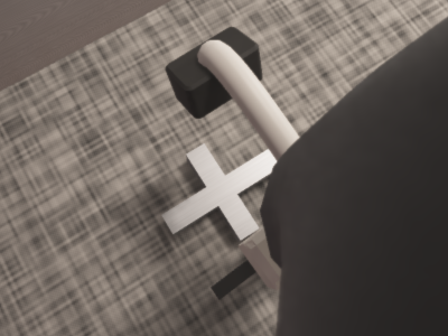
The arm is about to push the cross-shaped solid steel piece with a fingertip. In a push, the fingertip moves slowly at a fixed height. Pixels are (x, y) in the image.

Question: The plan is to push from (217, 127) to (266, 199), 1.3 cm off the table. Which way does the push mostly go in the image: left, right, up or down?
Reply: down

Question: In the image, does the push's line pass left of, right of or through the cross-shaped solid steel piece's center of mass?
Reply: Right of it

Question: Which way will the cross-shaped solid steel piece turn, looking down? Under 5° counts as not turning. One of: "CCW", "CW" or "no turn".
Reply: CW
